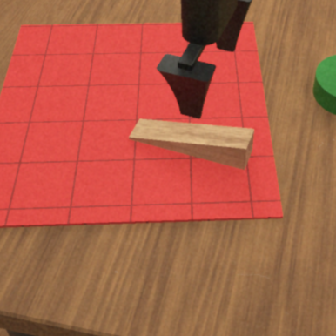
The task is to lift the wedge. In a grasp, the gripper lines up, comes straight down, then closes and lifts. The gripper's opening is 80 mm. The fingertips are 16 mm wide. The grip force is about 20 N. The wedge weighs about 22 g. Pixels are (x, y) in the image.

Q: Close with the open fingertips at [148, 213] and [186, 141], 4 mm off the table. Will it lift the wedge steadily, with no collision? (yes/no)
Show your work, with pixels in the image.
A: Way in: a finger hits the wedge at [194, 132].
Answer: no
